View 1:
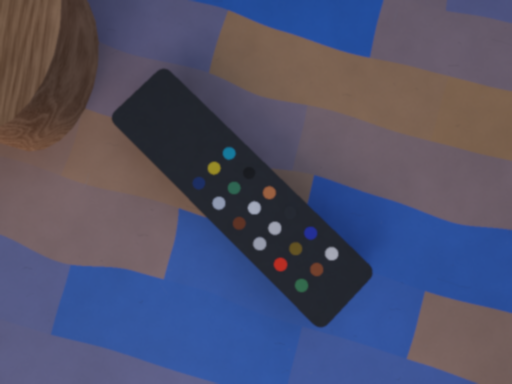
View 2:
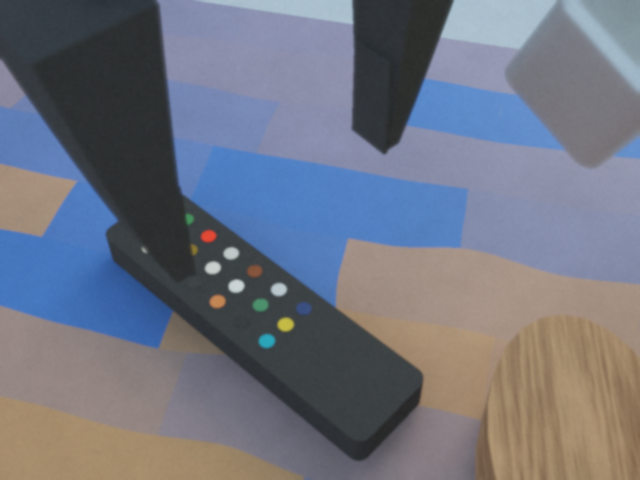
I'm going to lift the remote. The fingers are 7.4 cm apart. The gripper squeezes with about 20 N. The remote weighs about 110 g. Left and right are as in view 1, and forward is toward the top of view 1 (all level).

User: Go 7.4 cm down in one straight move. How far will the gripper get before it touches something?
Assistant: All the way
